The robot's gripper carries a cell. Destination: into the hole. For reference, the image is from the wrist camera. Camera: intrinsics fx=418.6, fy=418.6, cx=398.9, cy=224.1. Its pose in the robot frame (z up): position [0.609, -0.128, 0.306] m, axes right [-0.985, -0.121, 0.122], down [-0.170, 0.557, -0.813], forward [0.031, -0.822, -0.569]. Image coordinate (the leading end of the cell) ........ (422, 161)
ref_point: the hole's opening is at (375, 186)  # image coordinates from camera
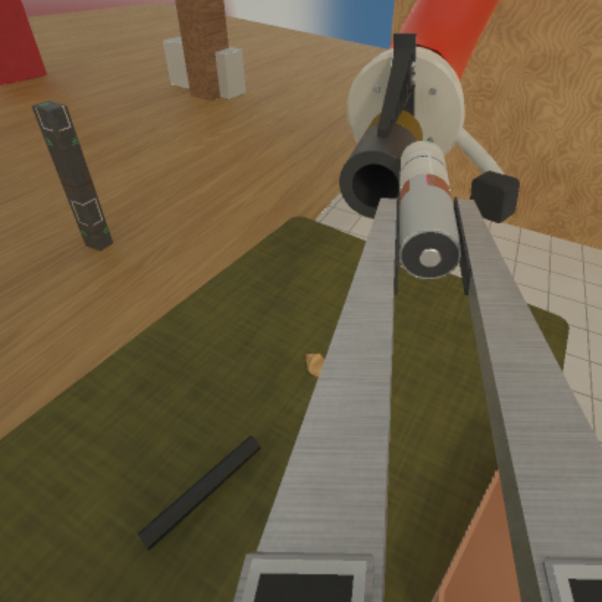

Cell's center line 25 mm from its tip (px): (424, 189)
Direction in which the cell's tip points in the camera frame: [0.01, -0.55, 0.84]
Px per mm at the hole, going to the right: 2.3
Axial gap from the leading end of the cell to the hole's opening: 0.12 cm
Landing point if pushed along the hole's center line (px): (422, 160)
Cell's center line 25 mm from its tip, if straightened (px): (418, 184)
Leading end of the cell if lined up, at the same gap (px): (375, 187)

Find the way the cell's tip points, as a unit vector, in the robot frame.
[0.11, -0.99, -0.03]

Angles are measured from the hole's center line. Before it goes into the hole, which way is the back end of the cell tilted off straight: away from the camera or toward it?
The back end is tilted 3° away from the camera.

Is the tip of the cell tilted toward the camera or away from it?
toward

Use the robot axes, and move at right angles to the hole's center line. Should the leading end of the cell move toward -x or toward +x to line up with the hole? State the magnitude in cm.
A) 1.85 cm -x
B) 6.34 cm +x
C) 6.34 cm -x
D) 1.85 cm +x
D

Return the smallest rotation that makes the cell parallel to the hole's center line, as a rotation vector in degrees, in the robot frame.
[4, 1, -6]

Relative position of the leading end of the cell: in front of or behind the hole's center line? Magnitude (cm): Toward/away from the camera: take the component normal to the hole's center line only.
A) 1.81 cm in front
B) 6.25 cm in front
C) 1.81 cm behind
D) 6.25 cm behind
A

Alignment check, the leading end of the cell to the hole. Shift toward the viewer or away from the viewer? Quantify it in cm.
1.81 cm away

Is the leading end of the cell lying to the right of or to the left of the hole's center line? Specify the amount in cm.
1.62 cm right

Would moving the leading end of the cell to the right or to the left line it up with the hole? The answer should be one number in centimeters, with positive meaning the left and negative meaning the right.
+1.62

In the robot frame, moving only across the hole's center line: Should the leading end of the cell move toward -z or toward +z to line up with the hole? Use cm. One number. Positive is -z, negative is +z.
+1.56
